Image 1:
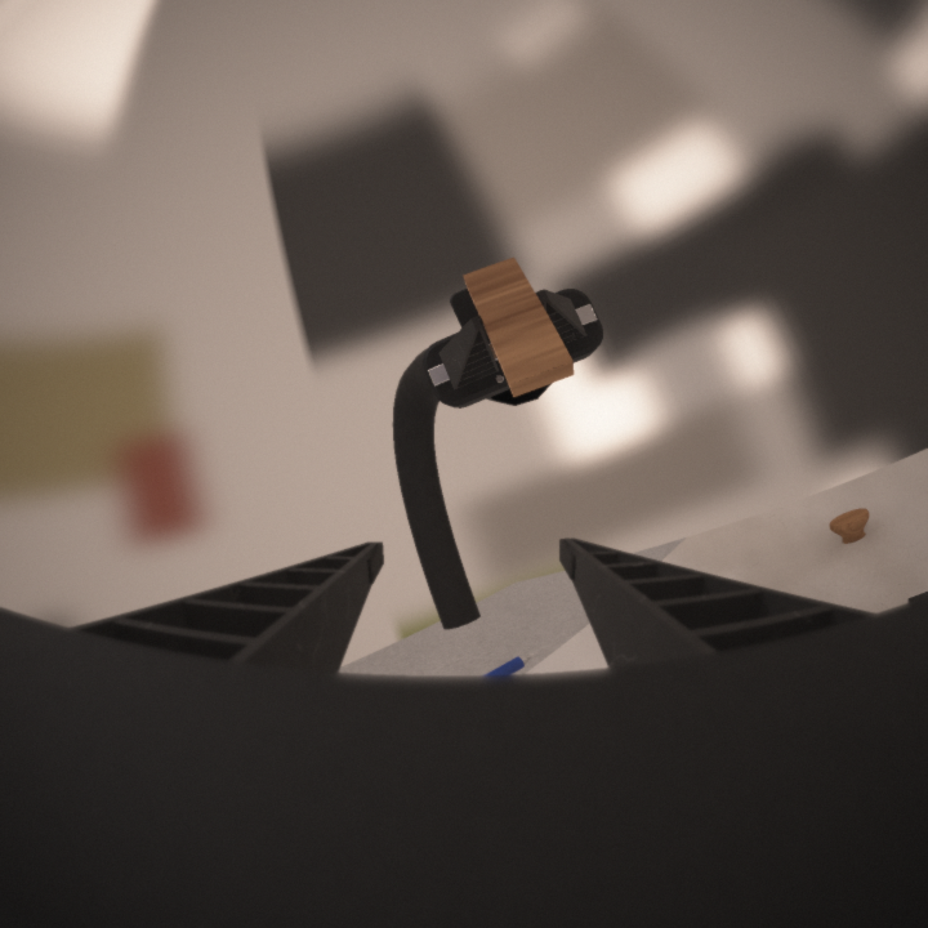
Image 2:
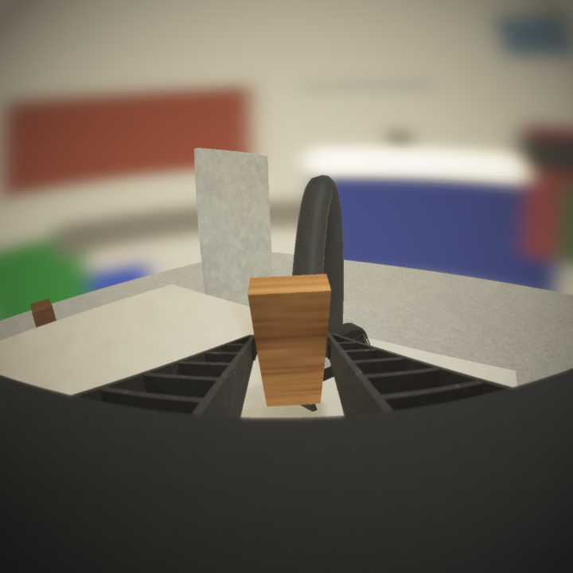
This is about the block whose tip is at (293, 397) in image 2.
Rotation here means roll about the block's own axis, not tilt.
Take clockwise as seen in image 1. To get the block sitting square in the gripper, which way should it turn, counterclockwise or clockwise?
counterclockwise
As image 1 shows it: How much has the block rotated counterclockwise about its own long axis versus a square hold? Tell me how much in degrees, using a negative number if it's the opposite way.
-2
